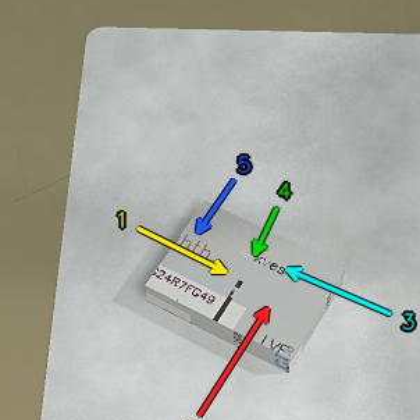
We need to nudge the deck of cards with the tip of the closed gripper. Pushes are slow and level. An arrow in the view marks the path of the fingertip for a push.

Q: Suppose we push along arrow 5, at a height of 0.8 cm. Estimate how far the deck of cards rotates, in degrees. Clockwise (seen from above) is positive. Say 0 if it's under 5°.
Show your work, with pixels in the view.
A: The push goes from (233, 180) to (198, 232).
In the view, it goes mostly down.
The center of mass is at (245, 284).
The push's line passes left of the center of mass.
Pushing down, left of the center of mass, turns it counterclockwise.
Answer: -19
